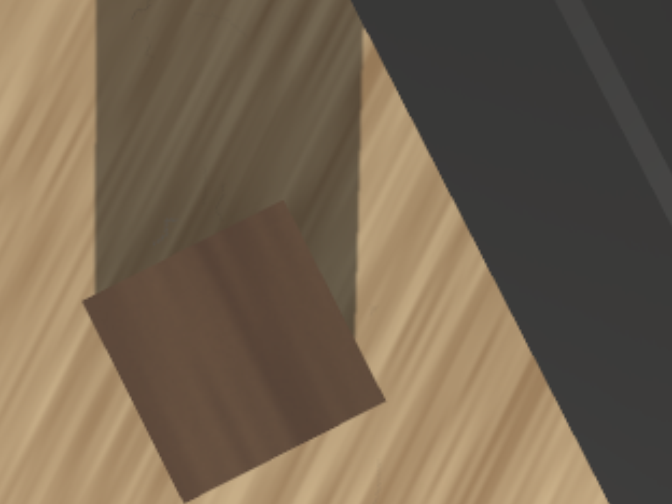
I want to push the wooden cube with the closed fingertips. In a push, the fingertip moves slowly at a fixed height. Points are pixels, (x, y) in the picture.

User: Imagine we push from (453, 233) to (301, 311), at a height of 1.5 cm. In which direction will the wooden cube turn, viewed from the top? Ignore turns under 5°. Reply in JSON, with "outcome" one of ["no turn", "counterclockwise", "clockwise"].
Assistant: {"outcome": "no turn"}
